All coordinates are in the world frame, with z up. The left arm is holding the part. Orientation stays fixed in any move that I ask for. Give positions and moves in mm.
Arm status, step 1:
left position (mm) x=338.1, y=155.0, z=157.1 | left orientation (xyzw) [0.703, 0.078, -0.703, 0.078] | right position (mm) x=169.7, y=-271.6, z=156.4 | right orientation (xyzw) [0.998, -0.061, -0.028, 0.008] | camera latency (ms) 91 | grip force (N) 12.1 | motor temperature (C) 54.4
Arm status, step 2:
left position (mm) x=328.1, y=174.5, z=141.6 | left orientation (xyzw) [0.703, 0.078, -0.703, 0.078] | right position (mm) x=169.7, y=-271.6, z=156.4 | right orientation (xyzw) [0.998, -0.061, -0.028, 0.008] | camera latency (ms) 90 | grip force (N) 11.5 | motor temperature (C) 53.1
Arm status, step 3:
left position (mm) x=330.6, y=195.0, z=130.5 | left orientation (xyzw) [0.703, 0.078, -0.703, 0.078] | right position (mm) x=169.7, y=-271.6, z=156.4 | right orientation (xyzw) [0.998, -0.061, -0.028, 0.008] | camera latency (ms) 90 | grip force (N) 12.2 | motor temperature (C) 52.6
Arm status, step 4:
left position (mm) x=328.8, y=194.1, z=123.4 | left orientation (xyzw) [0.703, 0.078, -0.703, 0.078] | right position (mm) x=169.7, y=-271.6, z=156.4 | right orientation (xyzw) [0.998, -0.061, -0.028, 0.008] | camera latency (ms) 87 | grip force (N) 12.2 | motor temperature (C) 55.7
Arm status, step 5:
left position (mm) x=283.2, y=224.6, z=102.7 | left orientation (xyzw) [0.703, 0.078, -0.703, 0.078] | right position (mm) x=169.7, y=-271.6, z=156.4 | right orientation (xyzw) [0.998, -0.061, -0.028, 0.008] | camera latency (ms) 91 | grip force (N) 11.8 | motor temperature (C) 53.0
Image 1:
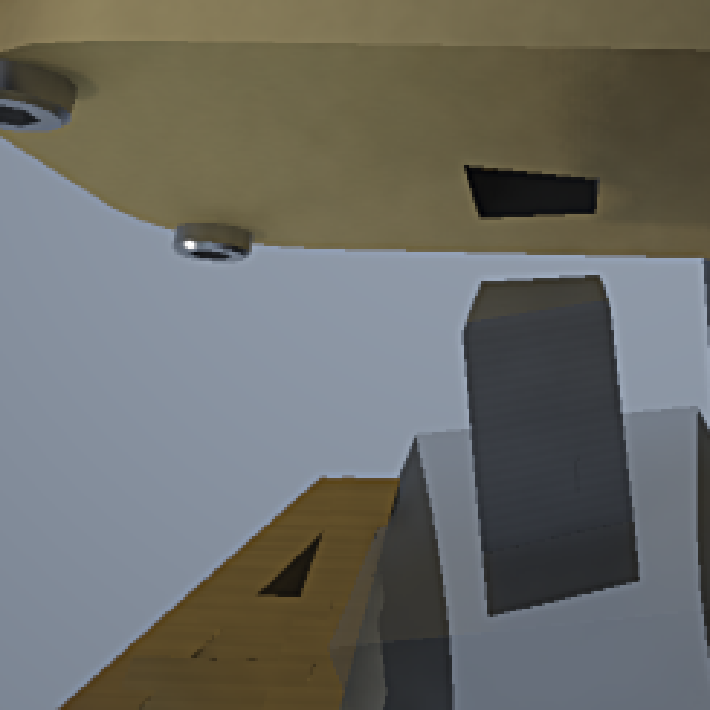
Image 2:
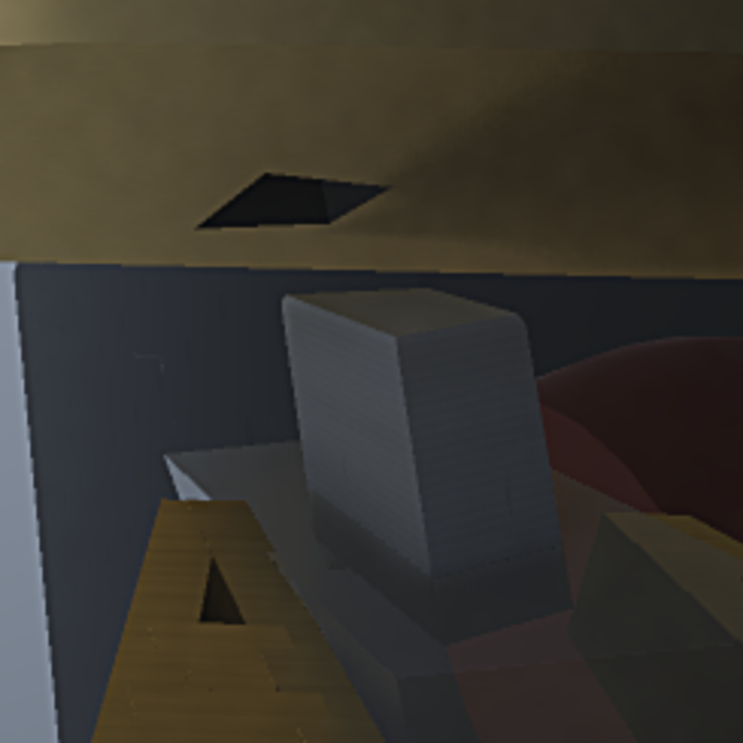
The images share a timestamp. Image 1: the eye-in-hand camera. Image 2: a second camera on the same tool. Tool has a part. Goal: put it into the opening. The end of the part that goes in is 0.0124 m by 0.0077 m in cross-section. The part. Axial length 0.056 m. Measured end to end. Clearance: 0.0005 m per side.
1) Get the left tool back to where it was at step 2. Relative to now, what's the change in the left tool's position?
x=44.9, y=-50.1, z=38.9
